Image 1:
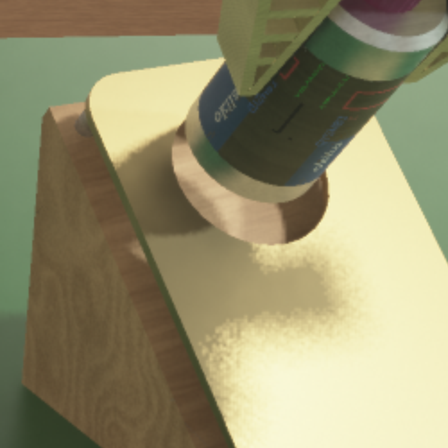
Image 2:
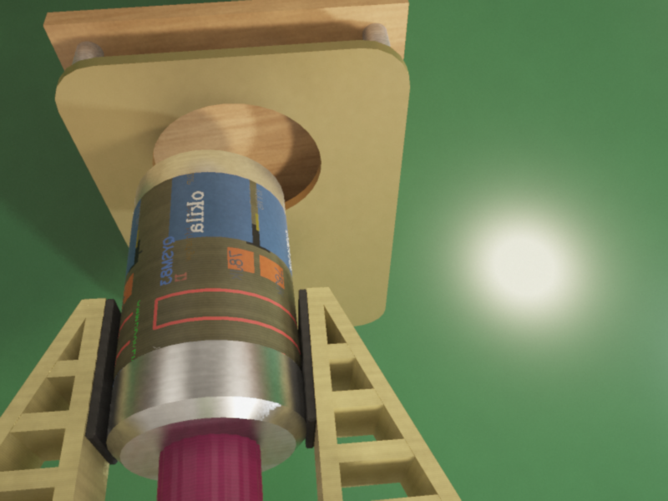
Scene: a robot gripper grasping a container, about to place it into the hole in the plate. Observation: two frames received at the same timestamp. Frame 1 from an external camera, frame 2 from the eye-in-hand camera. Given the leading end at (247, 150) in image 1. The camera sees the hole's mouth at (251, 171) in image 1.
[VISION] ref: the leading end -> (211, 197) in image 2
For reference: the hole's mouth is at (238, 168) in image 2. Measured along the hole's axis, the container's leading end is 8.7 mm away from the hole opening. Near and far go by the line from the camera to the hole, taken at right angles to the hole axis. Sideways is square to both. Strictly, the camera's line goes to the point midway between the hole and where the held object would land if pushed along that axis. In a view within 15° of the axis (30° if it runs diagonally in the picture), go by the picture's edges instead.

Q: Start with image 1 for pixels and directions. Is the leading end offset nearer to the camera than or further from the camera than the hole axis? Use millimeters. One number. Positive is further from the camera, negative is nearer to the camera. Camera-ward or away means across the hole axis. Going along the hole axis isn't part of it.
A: -4.1
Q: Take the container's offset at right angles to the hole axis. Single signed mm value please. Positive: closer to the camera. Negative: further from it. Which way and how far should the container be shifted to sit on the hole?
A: -4.1
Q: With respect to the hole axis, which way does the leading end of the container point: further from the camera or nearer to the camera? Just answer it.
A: Nearer
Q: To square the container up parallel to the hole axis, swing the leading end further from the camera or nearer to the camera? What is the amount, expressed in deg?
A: 4° further
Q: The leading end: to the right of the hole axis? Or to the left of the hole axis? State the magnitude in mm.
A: 3.7 mm left
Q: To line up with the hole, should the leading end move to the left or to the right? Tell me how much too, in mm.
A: 3.7 mm right
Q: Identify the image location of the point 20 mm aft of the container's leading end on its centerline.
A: (294, 91)
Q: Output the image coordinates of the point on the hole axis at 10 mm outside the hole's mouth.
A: (273, 146)
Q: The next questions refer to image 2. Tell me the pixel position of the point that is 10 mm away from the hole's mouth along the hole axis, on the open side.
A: (238, 203)
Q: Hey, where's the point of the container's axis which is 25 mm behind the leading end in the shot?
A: (211, 297)
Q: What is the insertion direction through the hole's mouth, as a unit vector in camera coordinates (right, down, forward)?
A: [-0.10, -0.81, 0.58]
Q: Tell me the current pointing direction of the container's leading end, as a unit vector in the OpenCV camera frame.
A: [-0.14, -0.77, 0.63]
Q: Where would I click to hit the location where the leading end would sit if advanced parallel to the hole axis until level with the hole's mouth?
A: (212, 167)
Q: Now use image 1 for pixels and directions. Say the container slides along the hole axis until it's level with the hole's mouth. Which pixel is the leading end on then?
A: (227, 171)
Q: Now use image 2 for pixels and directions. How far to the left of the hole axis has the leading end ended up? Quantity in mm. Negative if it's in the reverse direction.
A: 5.5
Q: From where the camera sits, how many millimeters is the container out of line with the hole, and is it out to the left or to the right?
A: 5.5 mm, to the left
